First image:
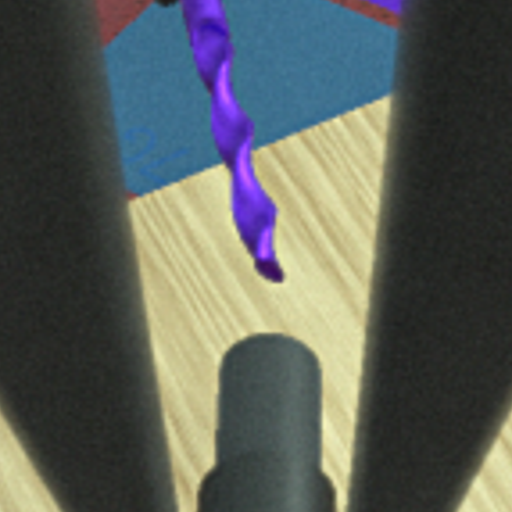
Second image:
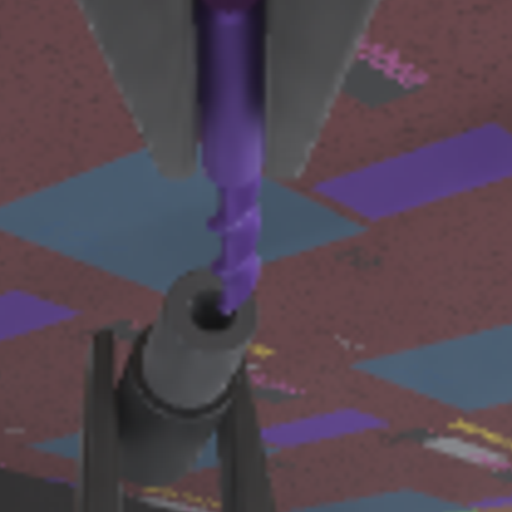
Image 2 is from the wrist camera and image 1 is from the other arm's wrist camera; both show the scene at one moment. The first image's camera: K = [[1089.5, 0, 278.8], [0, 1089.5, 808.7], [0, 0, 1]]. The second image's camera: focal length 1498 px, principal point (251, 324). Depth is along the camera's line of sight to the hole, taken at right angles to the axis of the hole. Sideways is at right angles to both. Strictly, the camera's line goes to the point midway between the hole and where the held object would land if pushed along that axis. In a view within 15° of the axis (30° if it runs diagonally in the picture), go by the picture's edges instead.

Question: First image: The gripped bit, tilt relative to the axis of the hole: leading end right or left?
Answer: right
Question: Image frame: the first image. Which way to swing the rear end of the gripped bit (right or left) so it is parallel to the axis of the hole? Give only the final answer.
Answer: right
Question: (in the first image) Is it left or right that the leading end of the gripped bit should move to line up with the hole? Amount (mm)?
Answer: 0.3 mm right
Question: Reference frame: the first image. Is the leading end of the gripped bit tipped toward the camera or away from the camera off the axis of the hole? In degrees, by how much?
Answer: 5 degrees away
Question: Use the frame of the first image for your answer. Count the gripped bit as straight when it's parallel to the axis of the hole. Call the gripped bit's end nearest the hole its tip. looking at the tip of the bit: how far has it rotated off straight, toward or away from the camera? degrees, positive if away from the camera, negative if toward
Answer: +5°
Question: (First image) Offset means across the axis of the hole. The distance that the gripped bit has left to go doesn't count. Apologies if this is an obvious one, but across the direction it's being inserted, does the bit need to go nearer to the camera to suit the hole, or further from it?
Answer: further
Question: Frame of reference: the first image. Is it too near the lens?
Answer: Yes
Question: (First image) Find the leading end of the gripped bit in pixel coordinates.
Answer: (269, 270)
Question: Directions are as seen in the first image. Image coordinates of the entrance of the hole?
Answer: (270, 371)
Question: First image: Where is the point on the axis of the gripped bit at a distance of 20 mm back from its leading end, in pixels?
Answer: (234, 132)
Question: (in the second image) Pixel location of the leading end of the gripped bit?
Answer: (233, 292)
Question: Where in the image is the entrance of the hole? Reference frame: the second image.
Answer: (212, 310)
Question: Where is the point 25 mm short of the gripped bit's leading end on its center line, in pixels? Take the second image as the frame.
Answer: (232, 204)
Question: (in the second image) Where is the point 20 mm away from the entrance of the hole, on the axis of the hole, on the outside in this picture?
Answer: (251, 230)
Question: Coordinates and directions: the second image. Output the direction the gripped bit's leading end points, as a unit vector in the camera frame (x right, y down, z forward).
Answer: [-0.01, 0.28, 0.96]
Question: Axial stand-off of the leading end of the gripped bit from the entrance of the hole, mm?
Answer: 11.4 mm
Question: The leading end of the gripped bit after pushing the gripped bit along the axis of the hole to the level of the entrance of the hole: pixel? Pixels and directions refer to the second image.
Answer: (212, 335)
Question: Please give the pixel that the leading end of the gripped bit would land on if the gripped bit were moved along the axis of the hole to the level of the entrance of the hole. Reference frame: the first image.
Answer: (267, 349)
